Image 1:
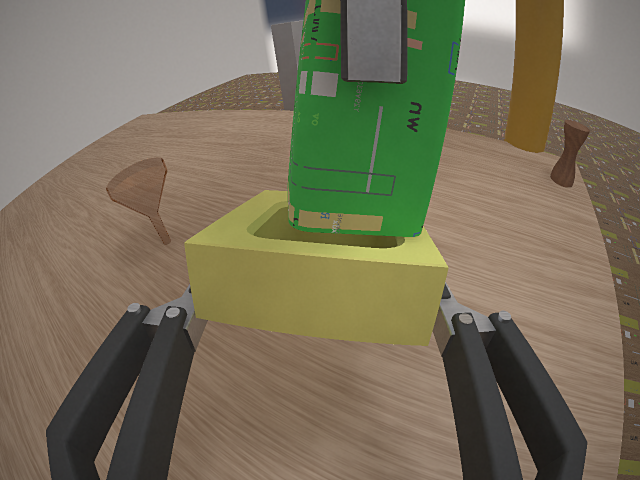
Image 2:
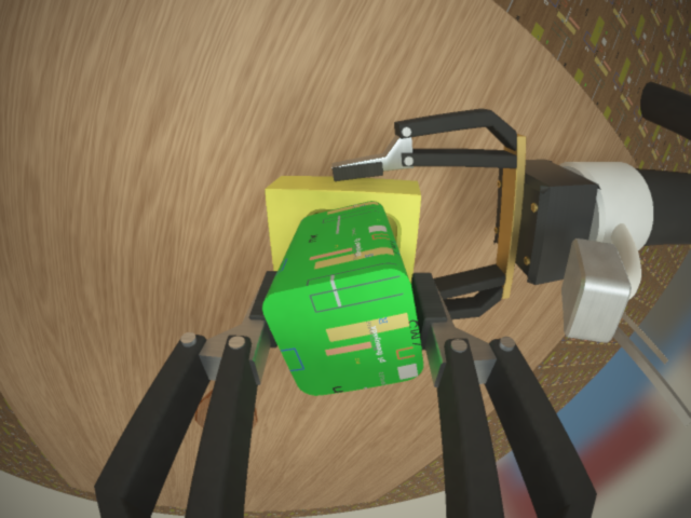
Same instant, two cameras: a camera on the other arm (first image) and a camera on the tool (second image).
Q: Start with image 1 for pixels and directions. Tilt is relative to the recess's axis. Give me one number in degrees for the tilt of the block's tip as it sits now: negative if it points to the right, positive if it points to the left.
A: +4°

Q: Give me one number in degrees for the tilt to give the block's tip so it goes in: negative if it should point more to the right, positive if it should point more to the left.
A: -4°

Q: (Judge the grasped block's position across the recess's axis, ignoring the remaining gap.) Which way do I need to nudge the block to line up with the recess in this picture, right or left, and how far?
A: Left, 6 mm

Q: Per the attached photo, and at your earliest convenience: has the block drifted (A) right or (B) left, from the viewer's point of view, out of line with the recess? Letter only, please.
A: A

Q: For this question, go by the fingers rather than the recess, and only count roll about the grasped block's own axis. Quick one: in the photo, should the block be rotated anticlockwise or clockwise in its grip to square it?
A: It should be rotated clockwise in its grip.

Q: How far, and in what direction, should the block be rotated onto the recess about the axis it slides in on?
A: 15 degrees clockwise

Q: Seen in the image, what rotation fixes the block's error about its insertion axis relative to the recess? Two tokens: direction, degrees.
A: clockwise 15

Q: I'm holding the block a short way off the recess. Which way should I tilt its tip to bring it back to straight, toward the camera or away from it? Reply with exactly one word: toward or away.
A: toward
